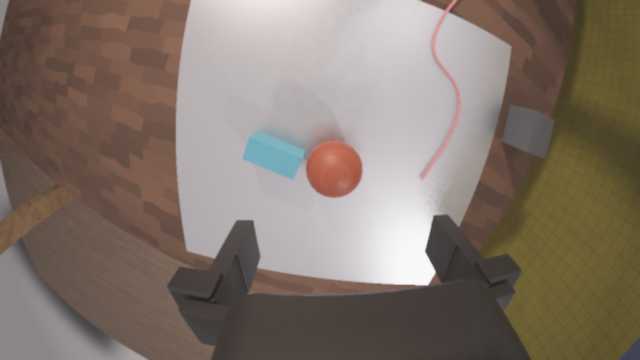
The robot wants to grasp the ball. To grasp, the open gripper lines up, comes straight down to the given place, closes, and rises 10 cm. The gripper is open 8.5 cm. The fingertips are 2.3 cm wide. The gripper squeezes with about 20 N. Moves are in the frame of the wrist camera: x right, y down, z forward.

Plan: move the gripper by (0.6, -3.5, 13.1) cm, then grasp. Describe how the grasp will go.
It's held firmly, and lifts cleanly.

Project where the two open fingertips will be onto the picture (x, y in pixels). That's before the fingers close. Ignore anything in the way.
(296, 173) and (378, 172)

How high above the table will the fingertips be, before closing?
3.5 cm

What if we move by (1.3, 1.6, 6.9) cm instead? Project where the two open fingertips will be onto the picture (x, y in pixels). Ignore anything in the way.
(296, 237) and (403, 233)

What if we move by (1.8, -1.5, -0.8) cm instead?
(292, 211) and (467, 204)
